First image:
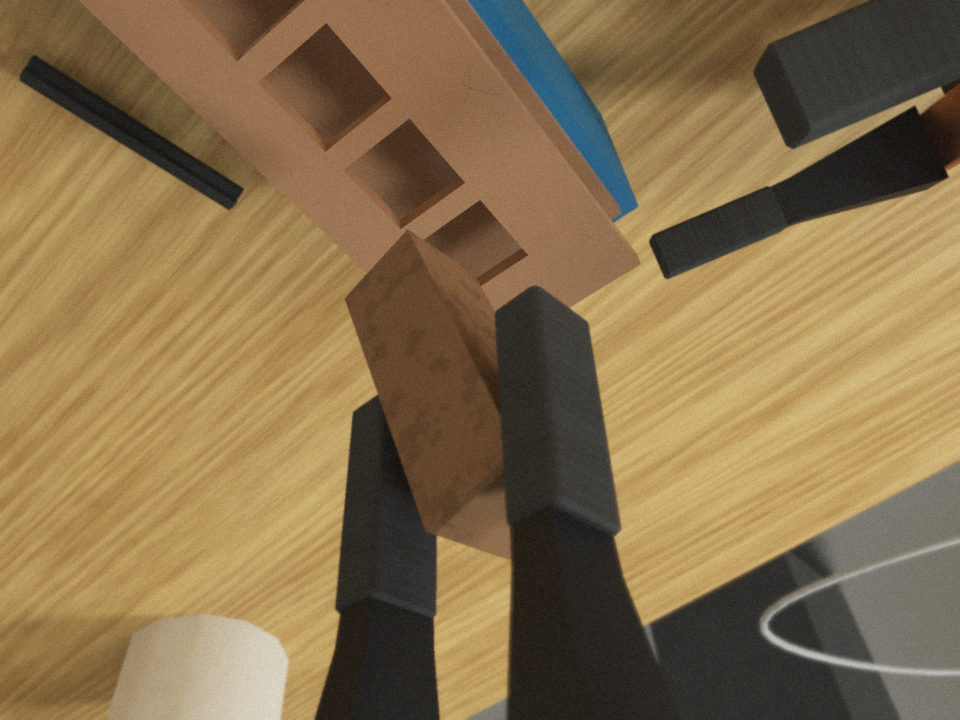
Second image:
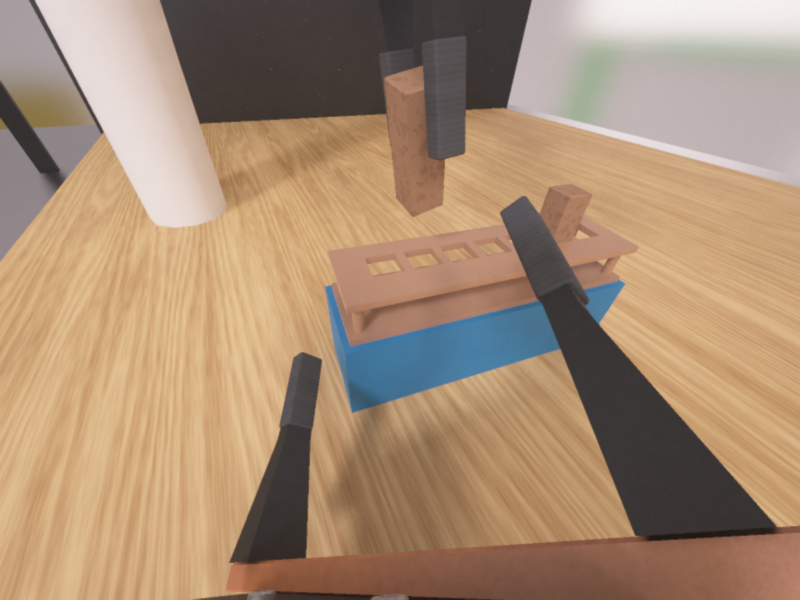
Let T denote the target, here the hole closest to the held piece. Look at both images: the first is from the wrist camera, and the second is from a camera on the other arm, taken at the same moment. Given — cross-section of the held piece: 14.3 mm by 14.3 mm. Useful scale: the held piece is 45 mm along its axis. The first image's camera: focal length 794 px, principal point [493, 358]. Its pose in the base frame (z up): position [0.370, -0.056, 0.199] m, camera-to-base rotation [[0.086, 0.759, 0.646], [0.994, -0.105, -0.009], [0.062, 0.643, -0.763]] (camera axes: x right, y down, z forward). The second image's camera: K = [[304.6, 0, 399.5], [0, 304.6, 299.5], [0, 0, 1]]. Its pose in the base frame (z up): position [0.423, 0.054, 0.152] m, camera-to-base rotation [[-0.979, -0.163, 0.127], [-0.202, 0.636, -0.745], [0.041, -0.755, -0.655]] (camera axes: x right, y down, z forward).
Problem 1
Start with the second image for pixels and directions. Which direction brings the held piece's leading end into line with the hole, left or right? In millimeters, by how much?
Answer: 4 mm right

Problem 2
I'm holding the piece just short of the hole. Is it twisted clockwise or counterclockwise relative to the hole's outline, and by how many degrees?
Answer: Counterclockwise, 7 degrees.

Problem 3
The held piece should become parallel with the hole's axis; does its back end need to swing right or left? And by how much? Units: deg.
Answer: 5 deg right

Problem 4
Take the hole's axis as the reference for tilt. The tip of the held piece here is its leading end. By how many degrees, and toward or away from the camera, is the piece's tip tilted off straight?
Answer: 15 degrees, away from the camera.

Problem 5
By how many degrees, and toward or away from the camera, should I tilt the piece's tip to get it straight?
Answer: 15 degrees, toward the camera.
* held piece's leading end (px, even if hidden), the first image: [409, 283]
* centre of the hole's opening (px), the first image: [404, 176]
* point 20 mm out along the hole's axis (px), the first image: [401, 236]
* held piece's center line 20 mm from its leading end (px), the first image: [448, 368]
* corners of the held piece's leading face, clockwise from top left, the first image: [406, 231], [467, 273], [412, 330], [349, 295]
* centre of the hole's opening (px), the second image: [423, 257]
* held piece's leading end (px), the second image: [419, 202]
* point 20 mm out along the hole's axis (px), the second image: [427, 218]
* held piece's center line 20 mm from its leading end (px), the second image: [417, 157]
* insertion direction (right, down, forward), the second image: [-0.04, 0.75, 0.65]
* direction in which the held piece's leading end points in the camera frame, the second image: [0.08, 0.56, 0.82]
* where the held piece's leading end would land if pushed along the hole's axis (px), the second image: [414, 257]
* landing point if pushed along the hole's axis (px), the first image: [412, 196]
